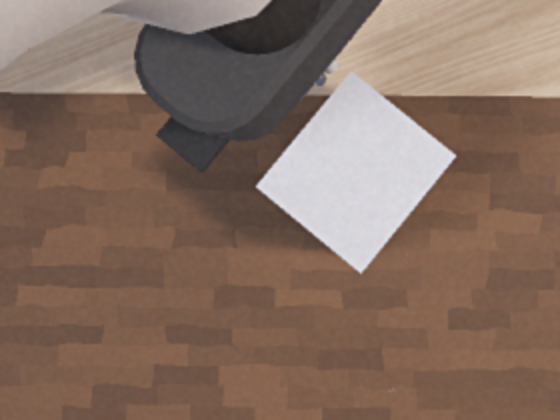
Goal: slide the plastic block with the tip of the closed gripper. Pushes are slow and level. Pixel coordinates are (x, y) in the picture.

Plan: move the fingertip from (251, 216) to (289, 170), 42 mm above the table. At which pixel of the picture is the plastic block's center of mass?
(361, 173)

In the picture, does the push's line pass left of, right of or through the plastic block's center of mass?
Left of it

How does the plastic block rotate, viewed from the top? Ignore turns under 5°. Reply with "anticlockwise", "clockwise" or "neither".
clockwise
